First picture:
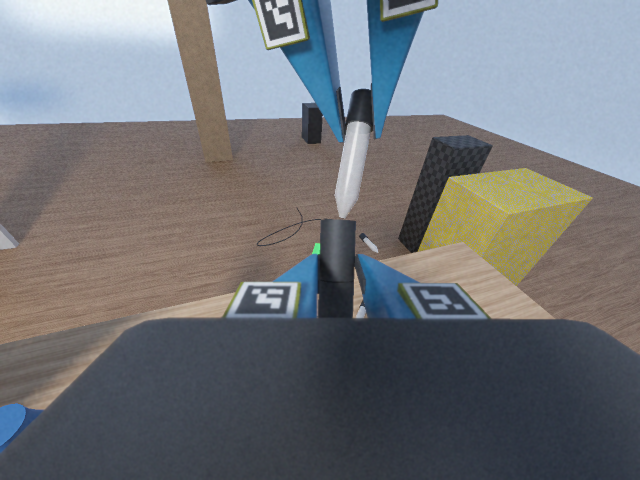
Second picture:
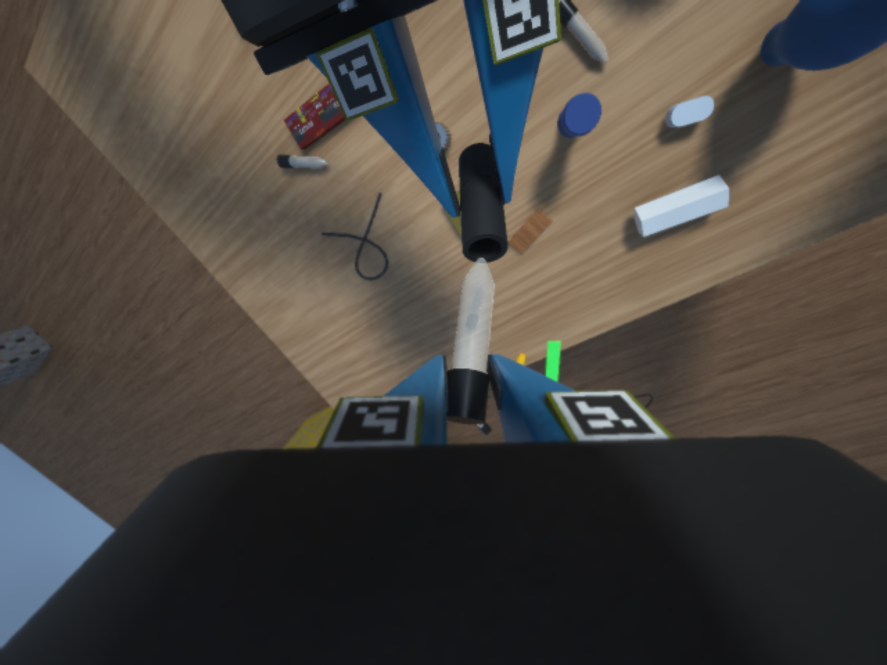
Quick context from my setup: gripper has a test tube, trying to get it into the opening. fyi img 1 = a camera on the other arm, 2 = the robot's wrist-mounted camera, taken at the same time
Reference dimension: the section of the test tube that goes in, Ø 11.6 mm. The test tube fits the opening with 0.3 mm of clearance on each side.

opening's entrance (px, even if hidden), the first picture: (338, 220)
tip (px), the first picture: (342, 218)
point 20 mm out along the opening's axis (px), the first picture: (339, 179)
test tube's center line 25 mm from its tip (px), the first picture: (351, 167)
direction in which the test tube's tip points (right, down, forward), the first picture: [-0.18, 0.98, 0.01]
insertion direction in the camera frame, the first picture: [-0.03, 1.00, 0.00]
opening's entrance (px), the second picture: (485, 249)
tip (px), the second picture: (481, 259)
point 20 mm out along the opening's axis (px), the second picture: (488, 296)
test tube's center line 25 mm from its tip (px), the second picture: (474, 319)
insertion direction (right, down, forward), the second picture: [-0.01, -0.91, 0.42]
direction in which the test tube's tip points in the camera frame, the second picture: [0.14, -0.92, 0.37]
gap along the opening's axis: 1.7 mm
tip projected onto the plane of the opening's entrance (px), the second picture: (481, 256)
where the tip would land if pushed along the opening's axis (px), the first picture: (342, 221)
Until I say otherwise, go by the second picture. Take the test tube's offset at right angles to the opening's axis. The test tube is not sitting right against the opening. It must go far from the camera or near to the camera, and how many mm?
Near to the camera, by 3.8 mm.
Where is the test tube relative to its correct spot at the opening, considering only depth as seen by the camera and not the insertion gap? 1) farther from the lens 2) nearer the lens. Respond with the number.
1
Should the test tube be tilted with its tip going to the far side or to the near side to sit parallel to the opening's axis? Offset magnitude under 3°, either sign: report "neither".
neither
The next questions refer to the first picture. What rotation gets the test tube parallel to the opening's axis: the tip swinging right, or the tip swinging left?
right
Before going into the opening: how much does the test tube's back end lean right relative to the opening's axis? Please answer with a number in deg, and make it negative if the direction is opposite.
8.8
